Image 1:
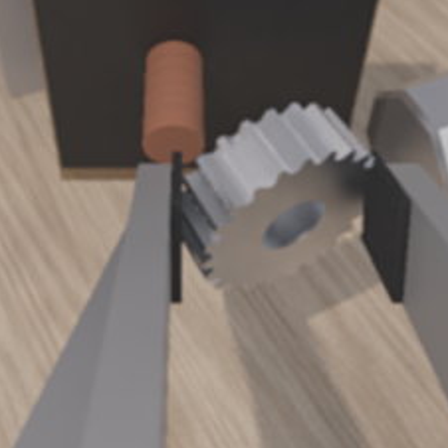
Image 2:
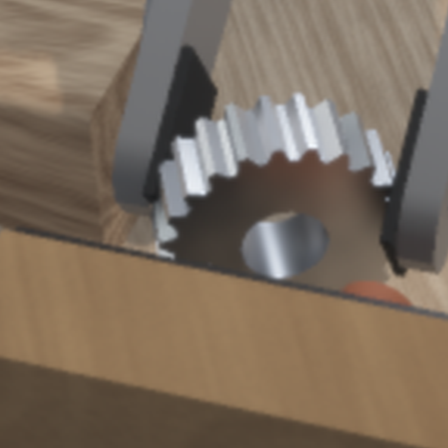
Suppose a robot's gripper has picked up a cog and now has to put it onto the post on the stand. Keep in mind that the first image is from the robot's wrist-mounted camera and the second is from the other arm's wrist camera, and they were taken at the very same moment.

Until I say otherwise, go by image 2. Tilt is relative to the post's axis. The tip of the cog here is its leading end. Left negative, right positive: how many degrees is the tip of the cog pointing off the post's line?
26°

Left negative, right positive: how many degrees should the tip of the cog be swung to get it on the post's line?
-26°

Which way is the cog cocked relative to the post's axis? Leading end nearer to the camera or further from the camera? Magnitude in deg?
9° nearer

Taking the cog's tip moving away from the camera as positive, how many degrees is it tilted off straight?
-9°
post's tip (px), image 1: (173, 145)
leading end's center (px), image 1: (259, 177)
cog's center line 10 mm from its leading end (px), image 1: (292, 223)
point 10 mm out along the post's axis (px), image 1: (173, 192)
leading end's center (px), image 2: (285, 245)
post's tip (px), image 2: (376, 311)
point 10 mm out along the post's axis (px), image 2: (397, 256)
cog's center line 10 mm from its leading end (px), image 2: (272, 193)
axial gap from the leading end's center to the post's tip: 7 mm
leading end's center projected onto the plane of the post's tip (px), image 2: (268, 285)
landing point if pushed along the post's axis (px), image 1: (256, 143)

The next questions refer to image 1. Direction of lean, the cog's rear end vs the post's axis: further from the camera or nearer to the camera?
further

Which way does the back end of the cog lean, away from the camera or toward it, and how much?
Away from the camera, 2 degrees.
